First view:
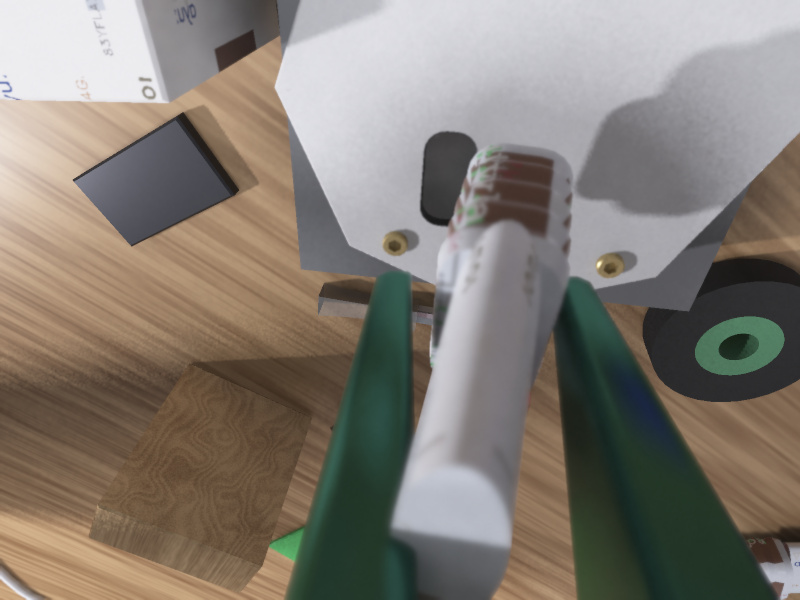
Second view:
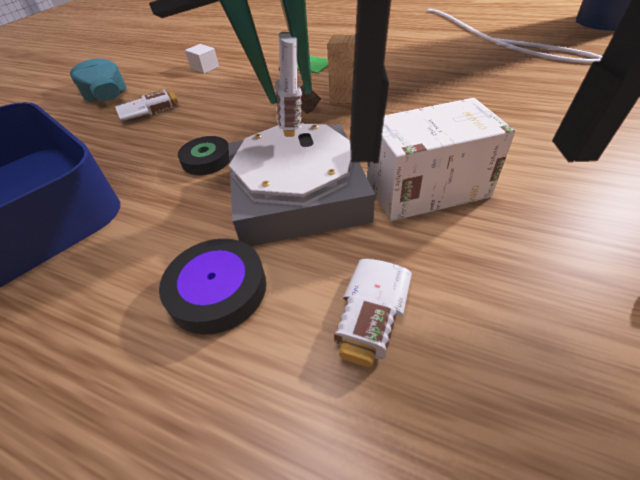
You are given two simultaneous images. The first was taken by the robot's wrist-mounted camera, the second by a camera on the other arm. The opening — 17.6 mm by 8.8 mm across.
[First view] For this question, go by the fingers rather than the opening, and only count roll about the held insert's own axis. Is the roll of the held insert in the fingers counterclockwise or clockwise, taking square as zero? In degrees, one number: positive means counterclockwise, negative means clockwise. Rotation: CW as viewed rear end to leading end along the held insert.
1
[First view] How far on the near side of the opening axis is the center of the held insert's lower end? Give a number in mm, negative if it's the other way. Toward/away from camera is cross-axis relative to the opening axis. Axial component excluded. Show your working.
The first view: leading end at (514, 200), opening at (447, 181)
The second view: leading end at (288, 132), opening at (305, 139)
Let g be the gap along the axis, d the offset away from the first view's camera, and s the offset to the right in the first view
s ≈ 11.1 mm
In the first view it looks 1.8 mm out along the axis: 0.41 g + 0.9 d - 0.13 s = 1.8
In the second view it looks 6.2 mm out along the axis: 0.85 g + 0.51 d - 0.12 s = 6.2
Solving: g = 9.2 mm, d = -0.6 mm
=> 0.6
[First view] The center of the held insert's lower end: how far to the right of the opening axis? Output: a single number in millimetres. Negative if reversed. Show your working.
Leading end at (514, 200), opening at (447, 181)
Gap along the axis ≈ 9.2 mm
Pushed straight in, it lands at (511, 177)
Its miss has a component of 64.2 px right
Scale that way ≈ 5.76 px/mm
Offset = 64.2 / 5.76 = 11.1 mm
=> 11.1
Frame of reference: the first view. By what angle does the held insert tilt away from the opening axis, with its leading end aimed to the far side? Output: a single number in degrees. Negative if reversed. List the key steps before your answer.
If it were straight, the held insert would be seen about 26° from end-on
It's seen about 31° from end-on
Its rear end leans 31 - 26 = 5° to the far side, so its leading end points to the near side
=> -5
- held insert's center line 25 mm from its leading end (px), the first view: (494, 303)
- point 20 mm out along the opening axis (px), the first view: (440, 238)
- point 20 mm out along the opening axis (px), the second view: (302, 112)
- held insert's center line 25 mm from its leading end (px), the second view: (288, 93)
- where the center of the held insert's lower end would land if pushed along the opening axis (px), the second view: (290, 144)
